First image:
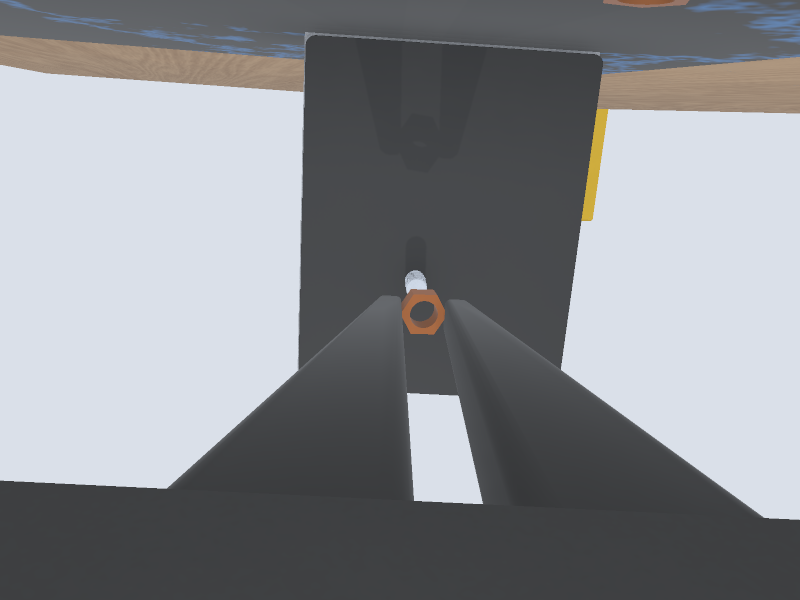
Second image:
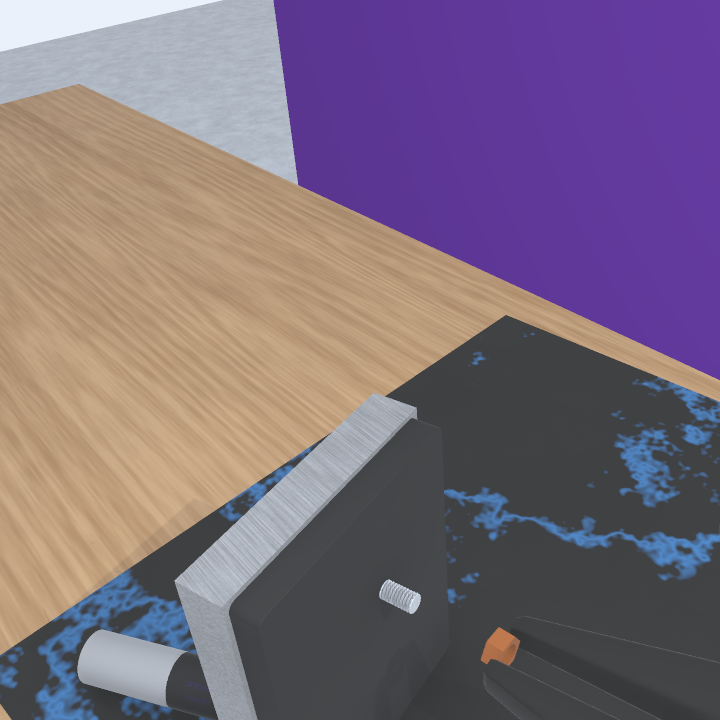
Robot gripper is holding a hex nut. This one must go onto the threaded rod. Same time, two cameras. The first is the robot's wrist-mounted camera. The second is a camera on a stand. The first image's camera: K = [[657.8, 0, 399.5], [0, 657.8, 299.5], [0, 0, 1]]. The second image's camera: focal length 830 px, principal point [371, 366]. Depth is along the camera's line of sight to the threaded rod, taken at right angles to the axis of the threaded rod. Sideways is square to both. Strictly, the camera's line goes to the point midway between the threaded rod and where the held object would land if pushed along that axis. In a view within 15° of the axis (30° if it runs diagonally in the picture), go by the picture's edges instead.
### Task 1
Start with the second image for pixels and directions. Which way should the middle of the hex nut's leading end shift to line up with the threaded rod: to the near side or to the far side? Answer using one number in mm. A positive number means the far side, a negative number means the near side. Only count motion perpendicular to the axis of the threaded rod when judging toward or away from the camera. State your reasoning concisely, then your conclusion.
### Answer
The second image: leading end at [491, 645], threaded rod at [415, 604]
The first image: leading end at [420, 308], threaded rod at [416, 289]
Let g be the gap along the axis, d the offset away from the second image's camera, and s the offset downward in the second image
s ≈ 0.8 mm
In the second image it looks 22.2 mm out along the axis: 0.93 g + 0.36 d = 22.2
In the first image it looks 4.7 mm out along the axis: 0.26 g - 0.9 d - 0.35 s = 4.7
Solving: g = 23.4 mm, d = 1.2 mm
So: -1.2
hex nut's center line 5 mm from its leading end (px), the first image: [423, 314]
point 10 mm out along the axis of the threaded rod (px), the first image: [418, 298]
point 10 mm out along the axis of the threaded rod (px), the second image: [447, 619]
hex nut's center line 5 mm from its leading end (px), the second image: [508, 655]
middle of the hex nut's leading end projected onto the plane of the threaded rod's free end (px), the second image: [415, 607]
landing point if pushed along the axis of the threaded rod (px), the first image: [416, 284]
